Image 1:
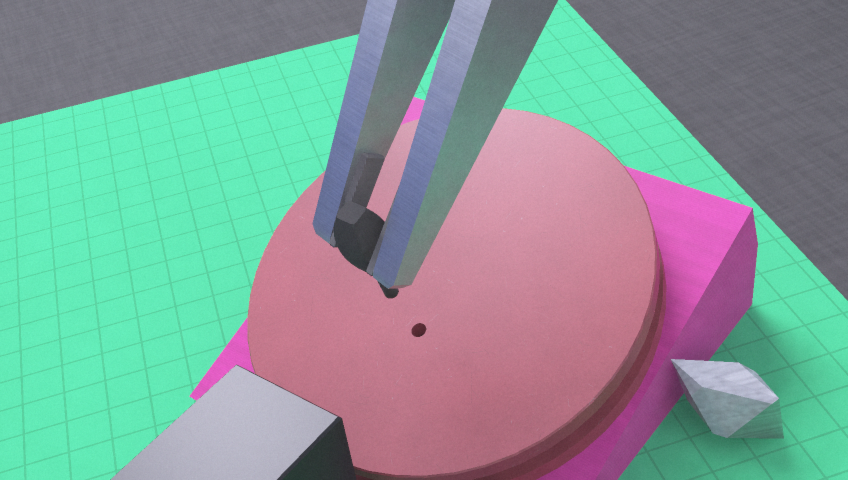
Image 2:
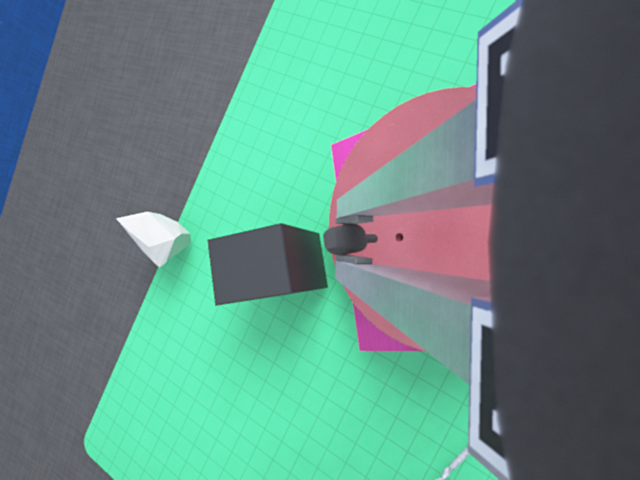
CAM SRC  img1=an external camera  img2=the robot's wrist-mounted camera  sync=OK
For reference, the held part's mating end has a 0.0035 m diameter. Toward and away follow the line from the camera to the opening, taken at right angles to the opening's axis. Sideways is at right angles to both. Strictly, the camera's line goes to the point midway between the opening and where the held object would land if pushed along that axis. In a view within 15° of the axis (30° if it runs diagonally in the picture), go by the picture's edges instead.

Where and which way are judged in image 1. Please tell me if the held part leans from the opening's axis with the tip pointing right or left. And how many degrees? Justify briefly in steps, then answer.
Tip at [391, 292]
30 mm back along its center line: [354, 218]
If it were straight, that would be at [345, 222]
The difference has a component of 9.6 px right
At about 4.65 px/mm, that's 9.6 / 4.65 = 2.1 mm
Its back end leans asin(2.1 / 30) = 4° that way, so its tip points left
So: Left, 4°
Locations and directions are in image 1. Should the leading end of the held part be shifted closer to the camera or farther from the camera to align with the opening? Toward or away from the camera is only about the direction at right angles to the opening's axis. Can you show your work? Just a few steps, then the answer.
Image 1: tip at [391, 292], opening at [418, 330]
Image 2: tip at [374, 238], opening at [399, 237]
Let g be the gap along the axis, d the offset away from image 1's camera, and s the offset to the right in image 1
s ≈ -0.4 mm
In image 1 it looks 10.9 mm out along the axis: 0.57 g + 0.82 d = 10.9
In image 2 it looks 0.9 mm across the axis (down is positive): -0.97 d + 0.25 s = 0.9
Solving: g = 20.6 mm, d = -1.0 mm
So: Farther
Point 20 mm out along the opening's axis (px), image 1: [392, 289]
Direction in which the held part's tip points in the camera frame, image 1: [0.25, 0.57, 0.79]
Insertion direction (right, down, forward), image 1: [0.31, 0.54, 0.78]
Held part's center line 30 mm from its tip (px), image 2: [333, 239]
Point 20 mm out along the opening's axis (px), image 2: [376, 236]
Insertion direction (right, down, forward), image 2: [0.62, 0.01, 0.78]
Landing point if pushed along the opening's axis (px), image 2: [397, 239]
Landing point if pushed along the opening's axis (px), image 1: [419, 333]
